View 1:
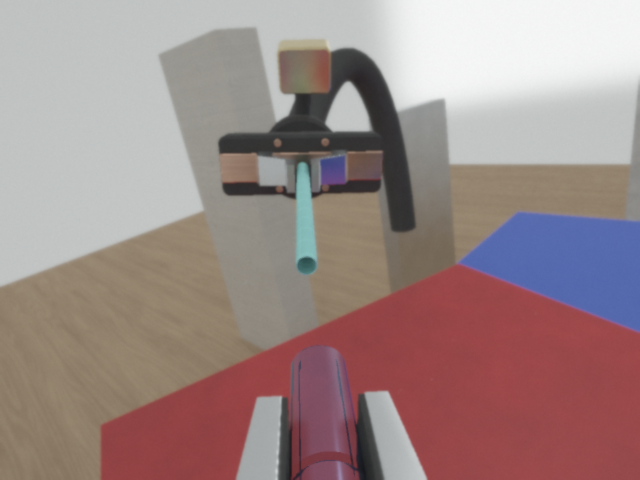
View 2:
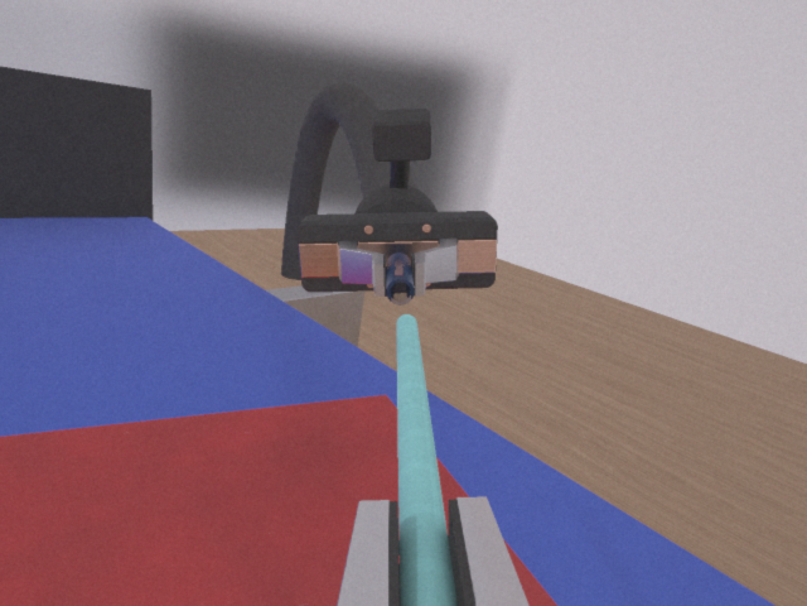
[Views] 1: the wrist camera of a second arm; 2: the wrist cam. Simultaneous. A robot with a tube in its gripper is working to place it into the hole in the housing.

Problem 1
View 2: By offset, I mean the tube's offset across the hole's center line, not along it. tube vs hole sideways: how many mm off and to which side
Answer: 2 mm, right

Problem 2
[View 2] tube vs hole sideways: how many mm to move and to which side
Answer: 2 mm, left

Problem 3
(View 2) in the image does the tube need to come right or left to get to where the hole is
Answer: left

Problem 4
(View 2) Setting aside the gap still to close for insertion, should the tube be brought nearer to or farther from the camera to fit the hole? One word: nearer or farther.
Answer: farther

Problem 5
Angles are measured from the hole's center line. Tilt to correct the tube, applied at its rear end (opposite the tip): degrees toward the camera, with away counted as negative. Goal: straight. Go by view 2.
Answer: -5°
